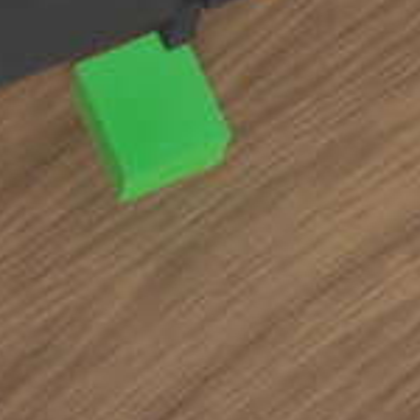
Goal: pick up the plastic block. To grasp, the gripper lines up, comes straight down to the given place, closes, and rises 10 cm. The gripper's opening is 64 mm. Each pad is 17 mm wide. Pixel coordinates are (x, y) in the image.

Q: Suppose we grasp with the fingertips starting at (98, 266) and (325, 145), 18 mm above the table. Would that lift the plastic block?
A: No
